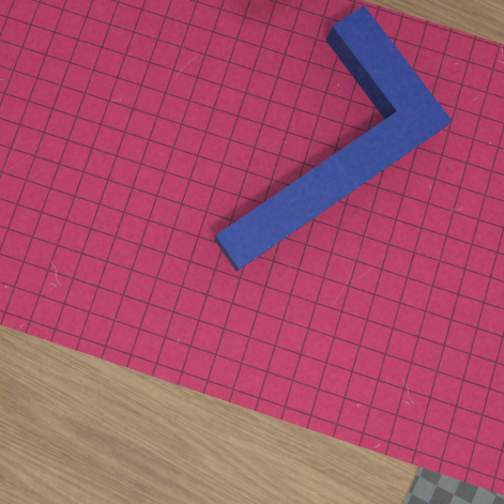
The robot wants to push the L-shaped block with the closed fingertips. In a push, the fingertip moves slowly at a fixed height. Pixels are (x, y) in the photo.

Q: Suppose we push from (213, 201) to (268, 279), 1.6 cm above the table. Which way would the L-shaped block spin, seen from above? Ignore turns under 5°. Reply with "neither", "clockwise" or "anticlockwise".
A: anticlockwise
